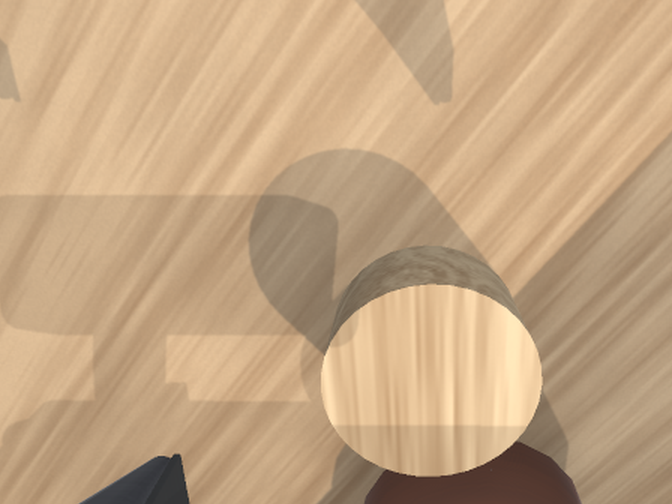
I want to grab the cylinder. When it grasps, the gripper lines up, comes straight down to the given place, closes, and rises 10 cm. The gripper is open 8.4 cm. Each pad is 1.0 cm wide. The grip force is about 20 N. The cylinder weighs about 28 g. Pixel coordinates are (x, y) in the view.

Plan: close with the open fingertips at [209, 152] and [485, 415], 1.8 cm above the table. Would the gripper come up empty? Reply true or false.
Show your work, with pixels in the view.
Way in: a finger hits the cylinder at [474, 451].
Answer: true
